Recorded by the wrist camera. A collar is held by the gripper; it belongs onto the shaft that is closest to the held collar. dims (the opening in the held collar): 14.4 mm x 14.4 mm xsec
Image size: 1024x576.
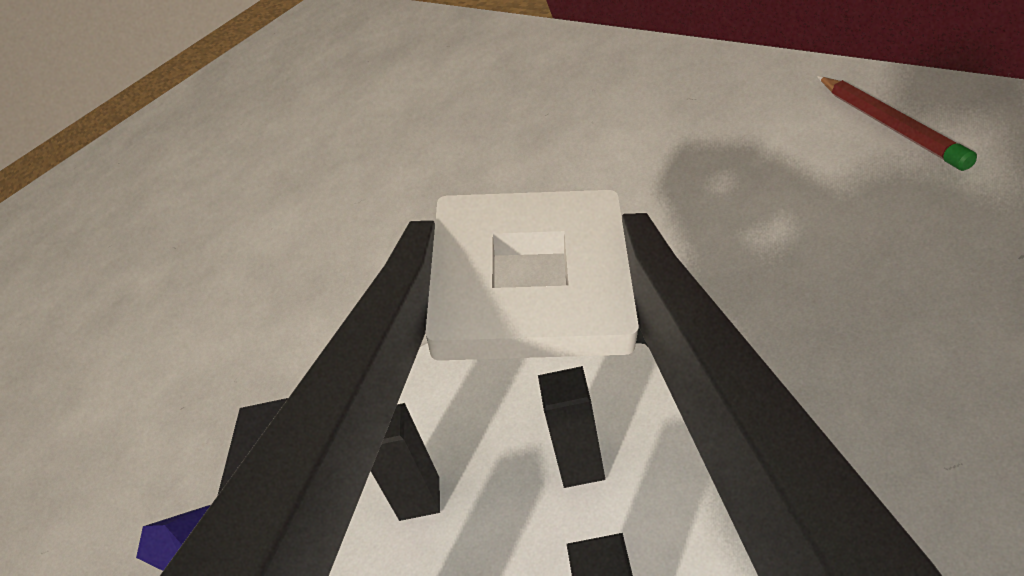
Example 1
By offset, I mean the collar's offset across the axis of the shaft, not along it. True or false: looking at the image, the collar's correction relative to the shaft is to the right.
True
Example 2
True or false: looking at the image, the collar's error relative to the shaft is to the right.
False
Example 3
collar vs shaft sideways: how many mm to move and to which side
2.0 mm, right
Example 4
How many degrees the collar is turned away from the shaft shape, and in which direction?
6° clockwise
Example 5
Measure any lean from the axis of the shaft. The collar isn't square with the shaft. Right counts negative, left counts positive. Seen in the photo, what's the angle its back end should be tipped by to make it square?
7°
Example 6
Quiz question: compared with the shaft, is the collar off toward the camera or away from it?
Toward it
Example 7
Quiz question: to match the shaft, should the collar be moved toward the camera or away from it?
Away from it
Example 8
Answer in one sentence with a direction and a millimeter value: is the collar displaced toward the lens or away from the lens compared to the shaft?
It is displaced 2.8 mm toward the lens.
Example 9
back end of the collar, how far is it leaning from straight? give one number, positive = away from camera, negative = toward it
-9°
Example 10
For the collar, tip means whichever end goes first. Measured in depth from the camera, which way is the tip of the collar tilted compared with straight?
Away from the camera
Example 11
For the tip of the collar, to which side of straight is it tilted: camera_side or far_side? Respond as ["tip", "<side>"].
["tip", "far_side"]
